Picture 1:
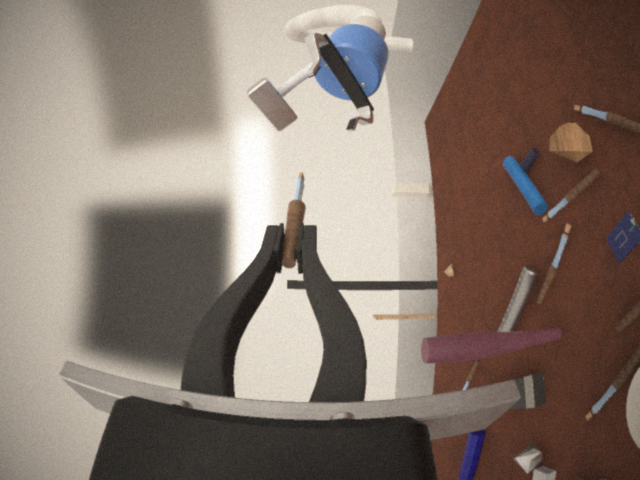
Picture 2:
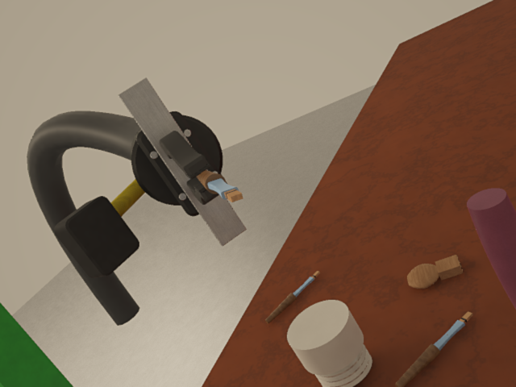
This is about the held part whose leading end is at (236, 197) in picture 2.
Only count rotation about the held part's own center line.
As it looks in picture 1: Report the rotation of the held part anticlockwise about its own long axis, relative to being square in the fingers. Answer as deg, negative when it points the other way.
15.9

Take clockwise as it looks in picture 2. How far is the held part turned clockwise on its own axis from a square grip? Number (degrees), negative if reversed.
15.9

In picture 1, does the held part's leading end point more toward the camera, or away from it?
Away
